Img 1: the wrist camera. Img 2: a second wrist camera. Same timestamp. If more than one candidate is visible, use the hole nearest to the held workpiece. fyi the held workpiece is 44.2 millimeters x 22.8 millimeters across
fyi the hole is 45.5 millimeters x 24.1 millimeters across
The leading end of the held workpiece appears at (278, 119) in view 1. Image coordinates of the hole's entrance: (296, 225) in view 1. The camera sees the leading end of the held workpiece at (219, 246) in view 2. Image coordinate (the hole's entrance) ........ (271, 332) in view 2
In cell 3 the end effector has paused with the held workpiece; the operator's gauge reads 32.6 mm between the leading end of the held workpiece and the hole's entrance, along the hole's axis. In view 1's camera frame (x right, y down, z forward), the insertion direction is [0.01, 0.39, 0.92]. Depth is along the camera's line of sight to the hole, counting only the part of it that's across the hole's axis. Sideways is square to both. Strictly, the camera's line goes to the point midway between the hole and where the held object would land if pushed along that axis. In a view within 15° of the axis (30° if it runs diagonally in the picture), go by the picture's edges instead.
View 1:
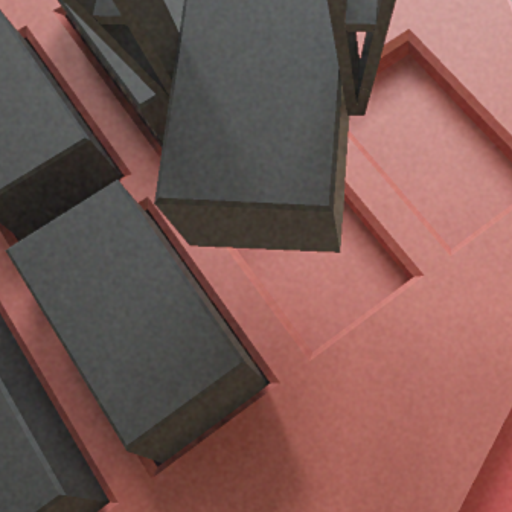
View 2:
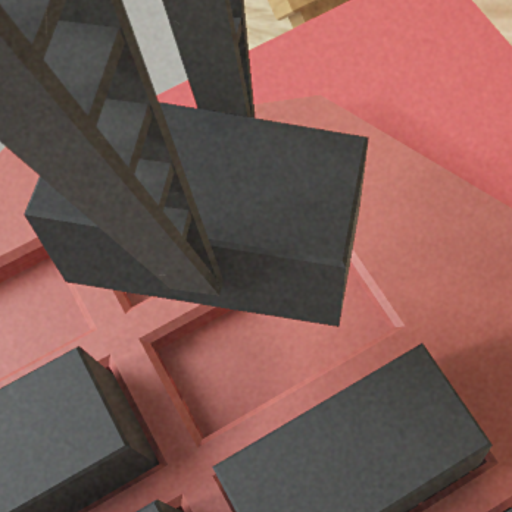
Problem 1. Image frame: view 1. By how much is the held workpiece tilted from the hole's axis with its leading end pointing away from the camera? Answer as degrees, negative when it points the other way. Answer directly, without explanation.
6.8

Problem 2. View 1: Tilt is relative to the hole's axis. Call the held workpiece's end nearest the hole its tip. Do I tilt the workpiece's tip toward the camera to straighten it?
Yes.
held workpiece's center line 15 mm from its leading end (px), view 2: (208, 194)
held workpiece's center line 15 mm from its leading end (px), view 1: (265, 73)

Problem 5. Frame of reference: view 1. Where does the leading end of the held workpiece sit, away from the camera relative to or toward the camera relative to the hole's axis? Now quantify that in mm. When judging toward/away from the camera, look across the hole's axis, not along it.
3.2 mm away

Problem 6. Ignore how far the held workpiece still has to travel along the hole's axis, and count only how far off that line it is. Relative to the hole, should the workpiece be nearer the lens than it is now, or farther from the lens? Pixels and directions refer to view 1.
Nearer

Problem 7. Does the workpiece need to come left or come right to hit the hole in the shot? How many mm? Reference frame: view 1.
Left, 4.1 mm

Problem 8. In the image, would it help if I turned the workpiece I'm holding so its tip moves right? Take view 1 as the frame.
Yes

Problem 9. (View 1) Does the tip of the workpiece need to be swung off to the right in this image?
Yes.
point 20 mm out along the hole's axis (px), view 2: (255, 293)

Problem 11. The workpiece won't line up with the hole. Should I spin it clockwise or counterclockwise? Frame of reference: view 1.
Spin it 39.7° counterclockwise.
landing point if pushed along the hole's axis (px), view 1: (310, 205)
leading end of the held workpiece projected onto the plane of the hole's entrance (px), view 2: (252, 319)
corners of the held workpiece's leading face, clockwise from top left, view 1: (226, 1), (353, 9), (336, 249), (195, 243)
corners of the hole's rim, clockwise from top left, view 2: (148, 340), (336, 237), (395, 324), (200, 437)

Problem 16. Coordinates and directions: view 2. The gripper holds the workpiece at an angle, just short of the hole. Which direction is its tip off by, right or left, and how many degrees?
Left, 7.0 degrees

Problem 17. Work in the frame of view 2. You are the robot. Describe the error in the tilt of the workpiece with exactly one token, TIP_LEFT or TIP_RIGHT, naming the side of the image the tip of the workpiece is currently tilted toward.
TIP_LEFT

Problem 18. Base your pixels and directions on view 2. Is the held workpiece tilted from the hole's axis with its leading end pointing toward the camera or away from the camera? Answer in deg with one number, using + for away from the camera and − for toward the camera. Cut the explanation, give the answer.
-0.9

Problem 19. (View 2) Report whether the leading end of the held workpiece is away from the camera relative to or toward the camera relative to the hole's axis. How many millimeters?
4.5 mm away

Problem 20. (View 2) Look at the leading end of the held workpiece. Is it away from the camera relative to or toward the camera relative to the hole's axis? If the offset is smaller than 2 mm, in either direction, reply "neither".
away
